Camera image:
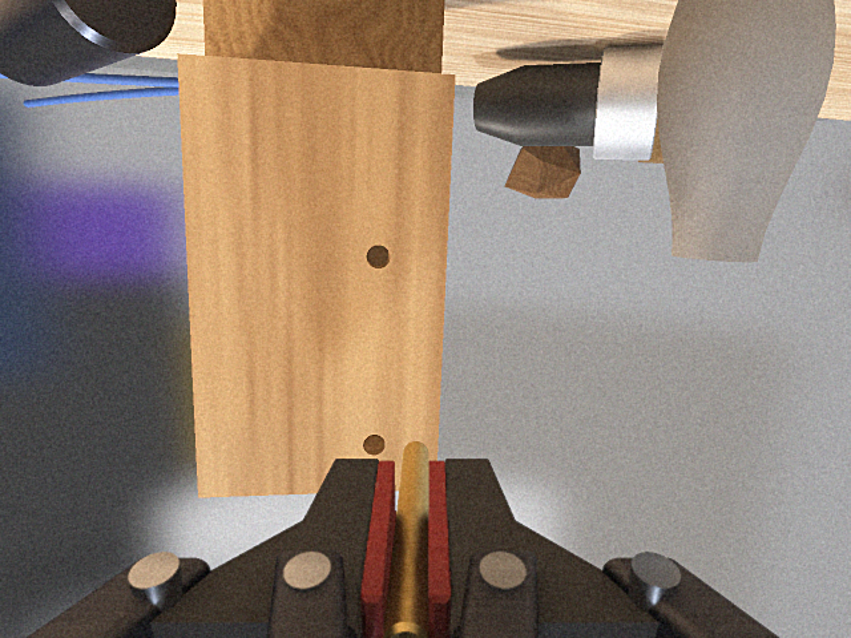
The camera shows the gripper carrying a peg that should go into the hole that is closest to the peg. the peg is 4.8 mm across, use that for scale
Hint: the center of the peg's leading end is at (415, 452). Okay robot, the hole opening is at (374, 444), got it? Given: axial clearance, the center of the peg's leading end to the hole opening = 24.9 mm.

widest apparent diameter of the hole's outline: 22 px
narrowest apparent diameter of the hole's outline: 20 px
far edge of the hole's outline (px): (376, 454)
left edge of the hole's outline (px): (363, 447)
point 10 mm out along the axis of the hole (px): (376, 464)
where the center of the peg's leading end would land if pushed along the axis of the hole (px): (403, 404)
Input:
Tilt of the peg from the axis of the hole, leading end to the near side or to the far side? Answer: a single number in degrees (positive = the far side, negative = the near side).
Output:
4
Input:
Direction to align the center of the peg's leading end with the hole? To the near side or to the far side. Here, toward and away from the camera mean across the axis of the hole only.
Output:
far side
